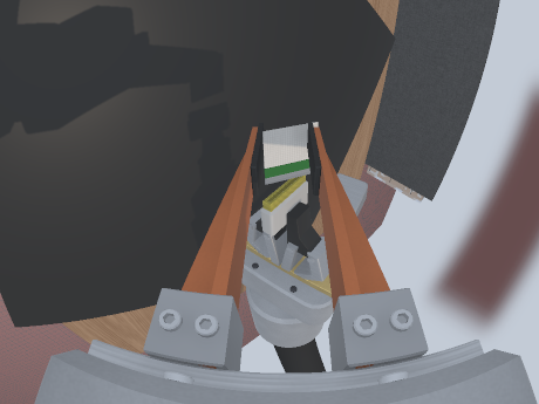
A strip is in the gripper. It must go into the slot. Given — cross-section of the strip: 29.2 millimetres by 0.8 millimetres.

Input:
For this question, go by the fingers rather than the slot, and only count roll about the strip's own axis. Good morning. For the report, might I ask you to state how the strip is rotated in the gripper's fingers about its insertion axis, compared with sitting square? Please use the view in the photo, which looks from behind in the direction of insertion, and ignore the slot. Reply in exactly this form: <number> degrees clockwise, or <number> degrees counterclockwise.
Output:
22 degrees counterclockwise
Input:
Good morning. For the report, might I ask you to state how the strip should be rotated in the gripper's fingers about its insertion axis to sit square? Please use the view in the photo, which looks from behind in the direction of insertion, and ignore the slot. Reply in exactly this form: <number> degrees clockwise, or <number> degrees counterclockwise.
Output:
22 degrees clockwise
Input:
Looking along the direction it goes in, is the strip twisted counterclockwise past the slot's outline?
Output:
No.
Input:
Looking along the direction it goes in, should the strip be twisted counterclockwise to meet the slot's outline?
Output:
Yes.
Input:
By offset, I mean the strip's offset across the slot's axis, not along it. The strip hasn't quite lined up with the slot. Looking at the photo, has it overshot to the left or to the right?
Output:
It has overshot to the right.
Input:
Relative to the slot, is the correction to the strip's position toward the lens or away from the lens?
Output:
Away from the lens
